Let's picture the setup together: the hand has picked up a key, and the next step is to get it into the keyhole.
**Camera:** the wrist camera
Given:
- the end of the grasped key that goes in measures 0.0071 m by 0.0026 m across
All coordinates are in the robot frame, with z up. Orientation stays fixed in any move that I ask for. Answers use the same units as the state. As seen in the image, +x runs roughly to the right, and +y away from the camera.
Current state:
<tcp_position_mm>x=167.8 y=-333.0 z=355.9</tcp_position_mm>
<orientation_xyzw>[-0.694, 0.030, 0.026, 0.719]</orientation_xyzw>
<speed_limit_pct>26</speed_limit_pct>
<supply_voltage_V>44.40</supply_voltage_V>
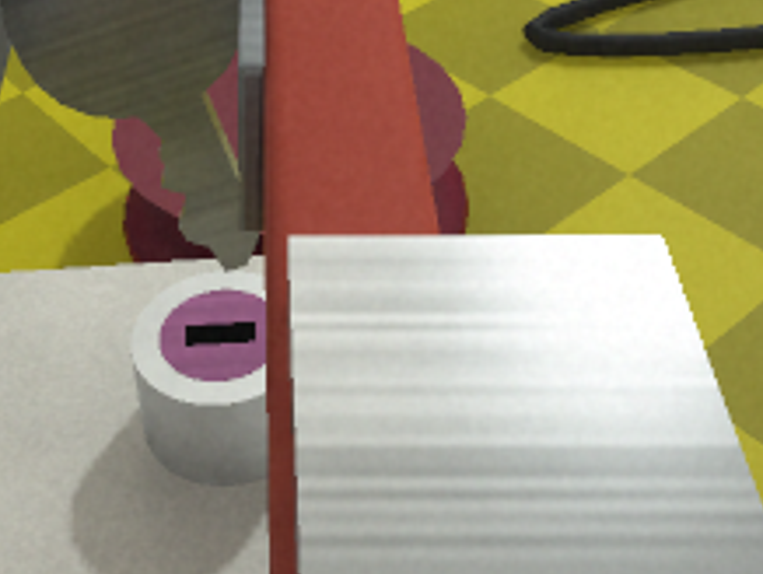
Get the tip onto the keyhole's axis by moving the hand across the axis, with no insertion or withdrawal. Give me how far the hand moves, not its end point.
x=-3.1 y=7.6 z=0.0
